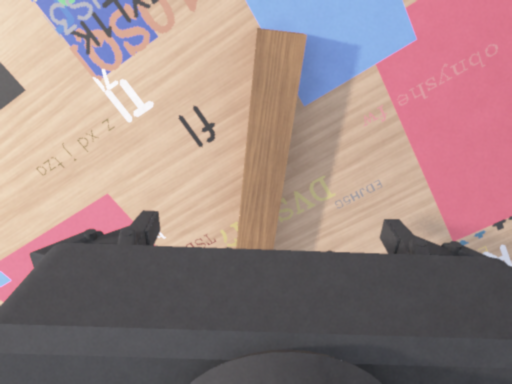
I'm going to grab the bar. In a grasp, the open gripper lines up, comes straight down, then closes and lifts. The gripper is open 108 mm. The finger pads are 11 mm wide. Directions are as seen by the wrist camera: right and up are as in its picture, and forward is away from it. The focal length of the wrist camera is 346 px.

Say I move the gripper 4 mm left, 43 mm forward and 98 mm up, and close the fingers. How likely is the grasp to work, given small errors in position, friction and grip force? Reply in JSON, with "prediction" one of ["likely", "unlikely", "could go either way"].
{"prediction": "likely"}
